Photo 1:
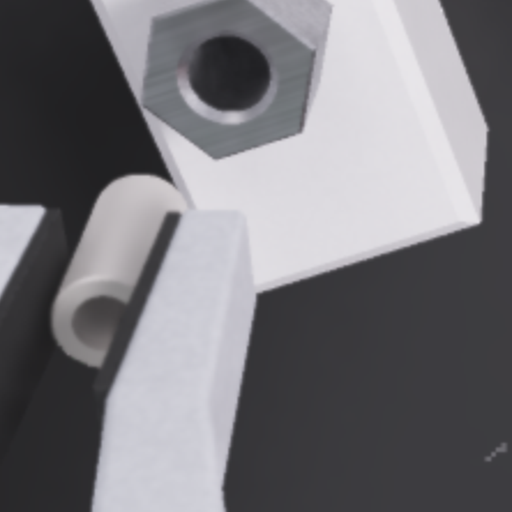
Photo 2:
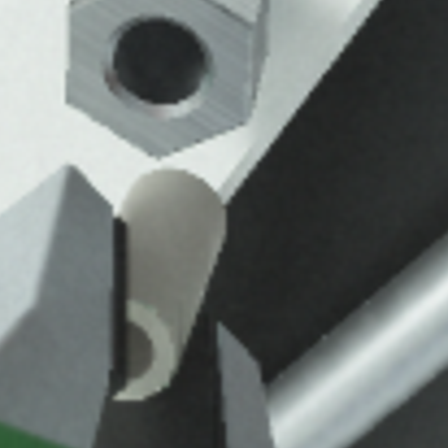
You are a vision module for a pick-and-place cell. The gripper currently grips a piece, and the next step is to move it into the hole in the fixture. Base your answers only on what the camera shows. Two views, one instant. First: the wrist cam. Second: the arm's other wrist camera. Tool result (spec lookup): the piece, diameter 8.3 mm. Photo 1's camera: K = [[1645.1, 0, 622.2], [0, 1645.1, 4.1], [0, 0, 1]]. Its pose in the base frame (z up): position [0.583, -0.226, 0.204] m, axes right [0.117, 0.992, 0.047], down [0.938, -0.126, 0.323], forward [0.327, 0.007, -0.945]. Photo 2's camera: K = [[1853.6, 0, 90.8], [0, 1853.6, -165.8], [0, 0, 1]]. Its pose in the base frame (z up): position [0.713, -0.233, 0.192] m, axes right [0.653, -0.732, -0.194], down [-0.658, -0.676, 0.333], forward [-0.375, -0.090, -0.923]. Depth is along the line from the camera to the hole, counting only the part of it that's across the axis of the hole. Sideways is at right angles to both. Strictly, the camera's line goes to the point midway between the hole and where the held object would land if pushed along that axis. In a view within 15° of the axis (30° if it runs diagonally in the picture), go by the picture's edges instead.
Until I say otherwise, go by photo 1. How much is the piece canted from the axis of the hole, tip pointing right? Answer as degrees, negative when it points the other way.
-4
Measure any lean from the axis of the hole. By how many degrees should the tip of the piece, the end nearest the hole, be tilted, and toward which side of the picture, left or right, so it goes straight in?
4° to the right
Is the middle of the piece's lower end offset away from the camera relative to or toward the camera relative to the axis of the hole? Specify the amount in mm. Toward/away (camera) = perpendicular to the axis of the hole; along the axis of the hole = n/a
away, 5 mm
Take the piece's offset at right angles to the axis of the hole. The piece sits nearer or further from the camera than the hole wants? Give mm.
Further, 5 mm.
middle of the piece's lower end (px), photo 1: [141, 216]
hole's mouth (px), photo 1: [227, 77]
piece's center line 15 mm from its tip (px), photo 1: [112, 298]
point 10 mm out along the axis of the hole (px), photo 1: [209, 114]
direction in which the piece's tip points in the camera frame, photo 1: [-0.12, -0.32, 0.94]
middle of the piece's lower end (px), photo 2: [174, 216]
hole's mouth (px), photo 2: [157, 67]
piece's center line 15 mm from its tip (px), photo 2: [131, 318]
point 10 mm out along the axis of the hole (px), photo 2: [138, 120]
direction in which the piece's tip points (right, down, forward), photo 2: [0.24, -0.28, 0.93]
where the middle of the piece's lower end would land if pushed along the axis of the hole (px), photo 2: [215, 74]
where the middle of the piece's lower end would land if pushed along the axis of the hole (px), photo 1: [195, 112]
